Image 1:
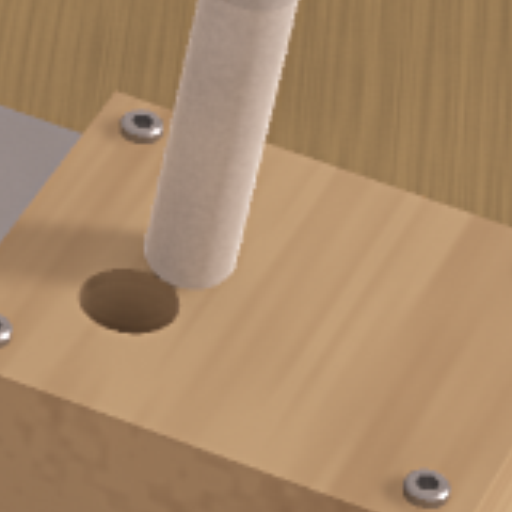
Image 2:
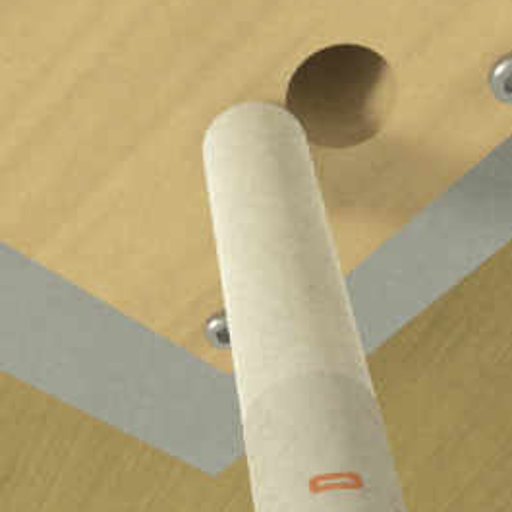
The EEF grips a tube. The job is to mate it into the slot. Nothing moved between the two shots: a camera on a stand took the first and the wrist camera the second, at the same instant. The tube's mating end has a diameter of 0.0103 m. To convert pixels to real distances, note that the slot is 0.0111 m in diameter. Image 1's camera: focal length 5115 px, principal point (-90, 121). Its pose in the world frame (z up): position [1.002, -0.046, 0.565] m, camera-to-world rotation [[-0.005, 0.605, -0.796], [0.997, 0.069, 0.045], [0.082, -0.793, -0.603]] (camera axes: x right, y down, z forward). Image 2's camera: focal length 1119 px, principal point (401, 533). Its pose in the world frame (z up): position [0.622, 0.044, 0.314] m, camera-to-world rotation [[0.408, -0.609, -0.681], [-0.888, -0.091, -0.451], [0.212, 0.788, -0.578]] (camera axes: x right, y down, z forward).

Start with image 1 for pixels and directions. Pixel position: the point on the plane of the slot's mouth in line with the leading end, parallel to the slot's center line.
(187, 264)
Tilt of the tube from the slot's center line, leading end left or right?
left
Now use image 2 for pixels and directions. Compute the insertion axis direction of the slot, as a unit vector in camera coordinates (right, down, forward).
[-0.21, -0.79, 0.58]
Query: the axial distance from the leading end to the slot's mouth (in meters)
0.0005 m
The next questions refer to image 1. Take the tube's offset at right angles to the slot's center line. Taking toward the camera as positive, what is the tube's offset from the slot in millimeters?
-7.9 mm
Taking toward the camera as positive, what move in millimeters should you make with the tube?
7.9 mm
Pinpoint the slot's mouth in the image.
(129, 301)
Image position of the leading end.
(188, 260)
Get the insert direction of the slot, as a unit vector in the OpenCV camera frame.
[-0.08, 0.79, 0.60]
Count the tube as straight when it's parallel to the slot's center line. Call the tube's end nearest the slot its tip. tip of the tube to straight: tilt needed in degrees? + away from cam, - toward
-3°
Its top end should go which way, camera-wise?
Away from the camera.
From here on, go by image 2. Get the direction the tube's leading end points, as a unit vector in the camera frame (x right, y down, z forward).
[-0.19, -0.74, 0.64]
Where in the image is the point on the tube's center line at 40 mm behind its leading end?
(311, 422)
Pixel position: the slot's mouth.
(342, 98)
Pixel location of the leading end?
(254, 146)
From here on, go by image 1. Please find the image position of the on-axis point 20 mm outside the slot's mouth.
(149, 155)
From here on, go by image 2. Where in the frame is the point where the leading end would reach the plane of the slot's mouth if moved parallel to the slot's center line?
(253, 143)
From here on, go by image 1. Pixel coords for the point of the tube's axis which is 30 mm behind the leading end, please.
(235, 53)
